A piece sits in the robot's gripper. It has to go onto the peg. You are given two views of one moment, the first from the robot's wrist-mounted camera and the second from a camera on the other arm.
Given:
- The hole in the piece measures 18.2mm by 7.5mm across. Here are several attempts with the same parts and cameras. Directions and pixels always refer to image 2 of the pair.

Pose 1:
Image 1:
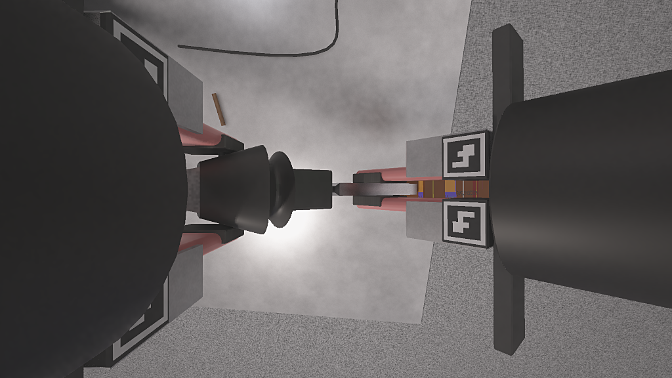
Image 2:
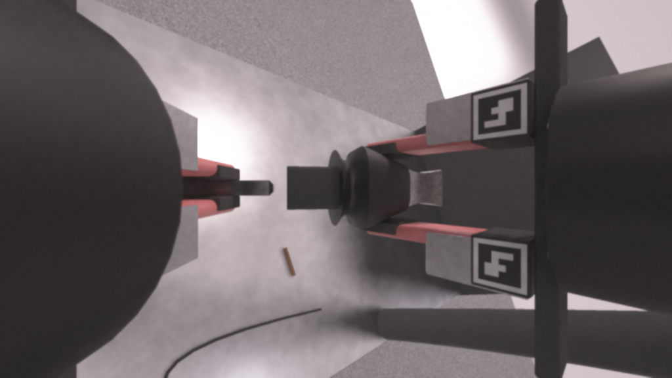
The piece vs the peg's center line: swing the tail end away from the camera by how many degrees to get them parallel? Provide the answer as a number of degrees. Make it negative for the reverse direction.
0
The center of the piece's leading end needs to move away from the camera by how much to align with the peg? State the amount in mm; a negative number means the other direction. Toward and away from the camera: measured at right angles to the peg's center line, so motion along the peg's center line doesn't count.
0.0
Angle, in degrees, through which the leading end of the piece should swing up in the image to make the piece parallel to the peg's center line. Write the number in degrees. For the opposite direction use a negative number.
0
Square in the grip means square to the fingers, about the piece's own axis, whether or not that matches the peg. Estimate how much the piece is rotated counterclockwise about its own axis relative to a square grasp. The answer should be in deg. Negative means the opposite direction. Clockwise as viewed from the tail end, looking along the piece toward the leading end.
0
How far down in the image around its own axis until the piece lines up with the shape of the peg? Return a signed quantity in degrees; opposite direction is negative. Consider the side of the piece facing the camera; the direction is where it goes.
0
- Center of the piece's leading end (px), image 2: x=286, y=187

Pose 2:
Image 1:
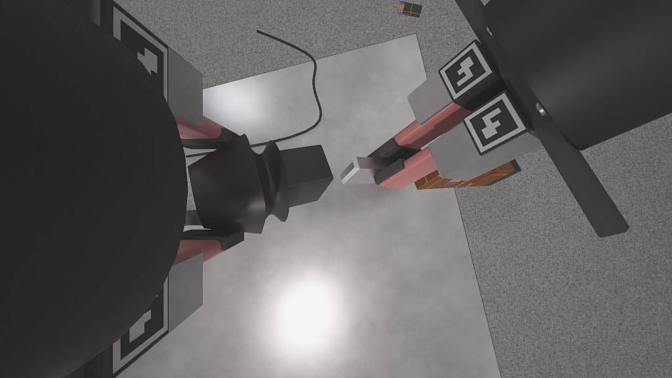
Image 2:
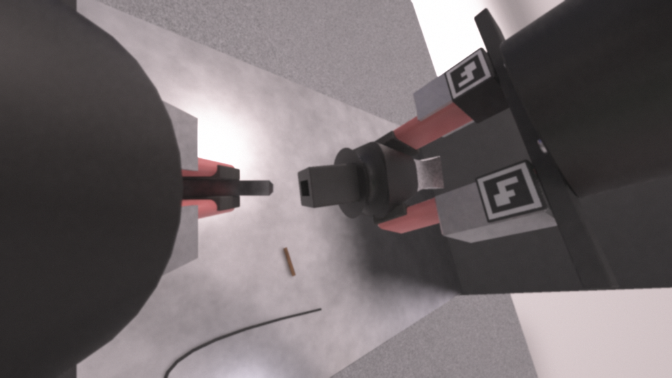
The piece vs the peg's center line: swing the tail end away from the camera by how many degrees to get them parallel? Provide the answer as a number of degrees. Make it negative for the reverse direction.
-8
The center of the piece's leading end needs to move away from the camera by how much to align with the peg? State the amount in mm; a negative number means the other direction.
-3.6
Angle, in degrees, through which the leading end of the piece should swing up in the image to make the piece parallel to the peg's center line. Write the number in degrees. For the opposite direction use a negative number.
7
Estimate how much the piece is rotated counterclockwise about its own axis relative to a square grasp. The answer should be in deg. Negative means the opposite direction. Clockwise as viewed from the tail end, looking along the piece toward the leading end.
23
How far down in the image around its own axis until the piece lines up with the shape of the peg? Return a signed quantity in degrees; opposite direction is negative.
1
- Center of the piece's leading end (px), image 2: x=304, y=188

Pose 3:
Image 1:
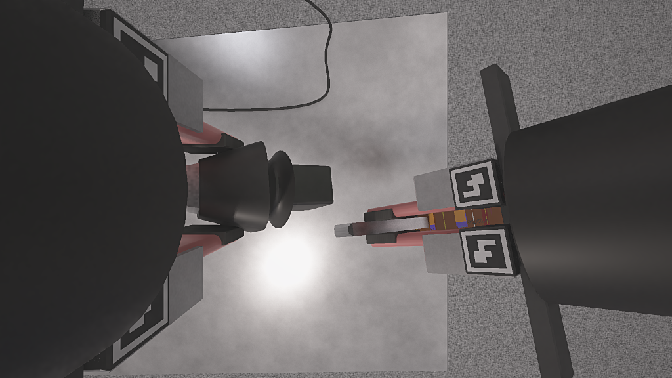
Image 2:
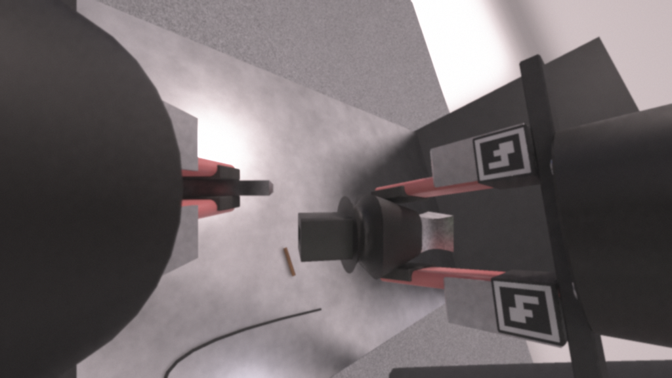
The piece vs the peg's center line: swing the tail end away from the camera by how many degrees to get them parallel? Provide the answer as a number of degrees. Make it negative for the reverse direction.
0
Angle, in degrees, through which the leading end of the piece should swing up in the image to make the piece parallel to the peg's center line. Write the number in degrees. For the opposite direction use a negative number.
0
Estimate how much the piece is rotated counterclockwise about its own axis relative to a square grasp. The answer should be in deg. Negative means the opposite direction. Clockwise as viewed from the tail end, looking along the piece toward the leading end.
10
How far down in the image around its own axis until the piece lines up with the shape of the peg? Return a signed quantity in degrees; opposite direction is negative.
0
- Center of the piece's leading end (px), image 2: x=299, y=234
